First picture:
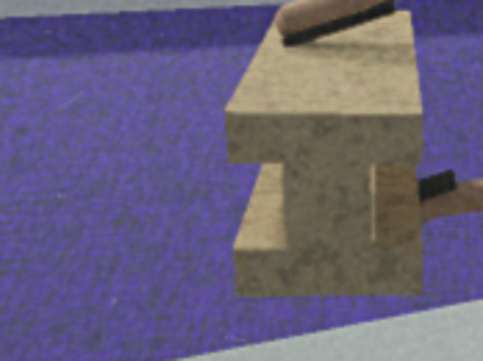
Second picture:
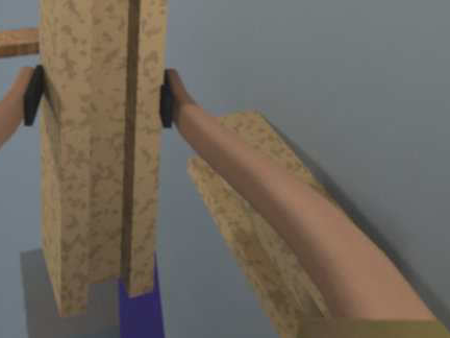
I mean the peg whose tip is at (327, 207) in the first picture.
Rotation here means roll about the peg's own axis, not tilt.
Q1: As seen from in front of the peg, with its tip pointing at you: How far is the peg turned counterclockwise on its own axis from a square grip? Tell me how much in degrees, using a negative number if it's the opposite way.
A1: -19
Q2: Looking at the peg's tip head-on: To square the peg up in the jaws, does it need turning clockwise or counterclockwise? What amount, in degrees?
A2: 19° counterclockwise
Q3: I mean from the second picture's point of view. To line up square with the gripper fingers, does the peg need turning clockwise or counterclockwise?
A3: clockwise
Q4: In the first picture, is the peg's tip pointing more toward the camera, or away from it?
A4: toward
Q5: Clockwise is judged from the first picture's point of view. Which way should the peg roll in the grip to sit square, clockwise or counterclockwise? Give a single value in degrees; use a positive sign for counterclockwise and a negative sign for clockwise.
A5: 19
